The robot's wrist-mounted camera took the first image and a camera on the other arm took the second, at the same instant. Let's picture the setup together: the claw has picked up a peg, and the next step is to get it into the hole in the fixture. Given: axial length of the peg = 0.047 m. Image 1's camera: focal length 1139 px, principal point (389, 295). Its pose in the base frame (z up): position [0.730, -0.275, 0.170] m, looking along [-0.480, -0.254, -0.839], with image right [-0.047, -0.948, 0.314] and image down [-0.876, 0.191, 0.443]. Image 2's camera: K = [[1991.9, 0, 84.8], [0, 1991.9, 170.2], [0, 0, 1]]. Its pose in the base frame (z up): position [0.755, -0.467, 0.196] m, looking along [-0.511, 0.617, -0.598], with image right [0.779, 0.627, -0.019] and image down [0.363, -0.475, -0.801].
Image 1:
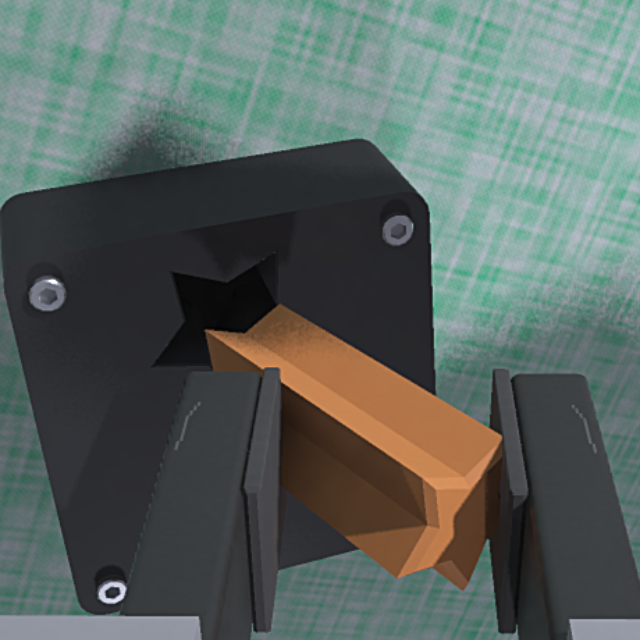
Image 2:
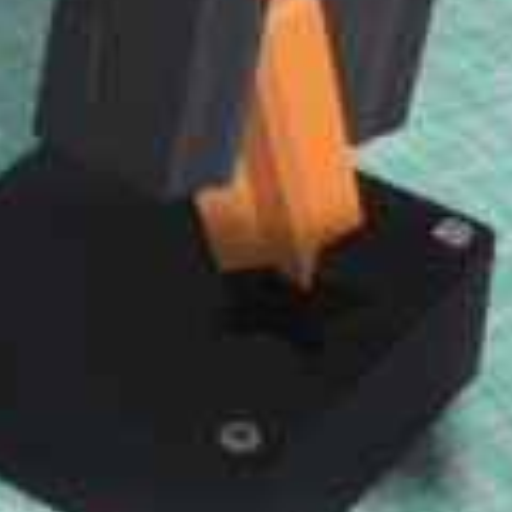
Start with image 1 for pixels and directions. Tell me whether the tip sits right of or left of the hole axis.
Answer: left

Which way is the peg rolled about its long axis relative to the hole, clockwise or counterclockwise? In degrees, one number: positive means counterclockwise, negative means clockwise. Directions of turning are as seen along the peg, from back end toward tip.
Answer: -3

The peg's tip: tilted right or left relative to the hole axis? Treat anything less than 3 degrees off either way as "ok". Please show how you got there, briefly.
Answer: Tip at (244, 366)
30 mm back along its center line: (376, 458)
If it were straight, that would be at (296, 492)
The difference has a component of 87.2 px right
At about 8.38 px/mm, that's 87.2 / 8.38 = 10.4 mm
Its back end leans asin(10.4 / 30) = 20° that way, so its tip points left
Final answer: left

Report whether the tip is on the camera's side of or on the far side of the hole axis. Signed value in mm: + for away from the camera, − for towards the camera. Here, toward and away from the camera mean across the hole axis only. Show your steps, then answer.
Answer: Image 1: tip at (244, 366), hole at (232, 325)
Image 2: tip at (284, 232), hole at (285, 298)
Let g be the gap along the axis, d the offset away from image 1's camera, and s the offset to the right in image 1
s ≈ -0.8 mm
In image 1 it looks 6.0 mm out along the axis: 0.51 g + 0.86 d = 6.0
In image 2 it looks 8.6 mm out along the axis: 0.76 g + 0.21 d - 0.61 s = 8.6
Solving: g = 10.5 mm, d = 0.8 mm
Final answer: 0.8
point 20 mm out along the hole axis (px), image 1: (262, 395)
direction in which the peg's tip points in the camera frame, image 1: [-0.63, -0.33, 0.71]
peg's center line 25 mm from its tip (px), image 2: (255, 117)
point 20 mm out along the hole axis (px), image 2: (292, 178)
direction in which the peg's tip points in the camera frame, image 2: [0.22, 0.57, 0.79]
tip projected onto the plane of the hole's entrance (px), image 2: (281, 292)
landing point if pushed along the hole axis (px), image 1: (229, 332)

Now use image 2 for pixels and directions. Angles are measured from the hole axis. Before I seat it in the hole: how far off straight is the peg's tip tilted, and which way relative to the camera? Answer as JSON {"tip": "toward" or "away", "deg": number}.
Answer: {"tip": "away", "deg": 18}

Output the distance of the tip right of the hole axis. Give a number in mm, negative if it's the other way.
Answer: -0.6

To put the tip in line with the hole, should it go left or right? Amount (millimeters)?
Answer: right, 0.6 mm
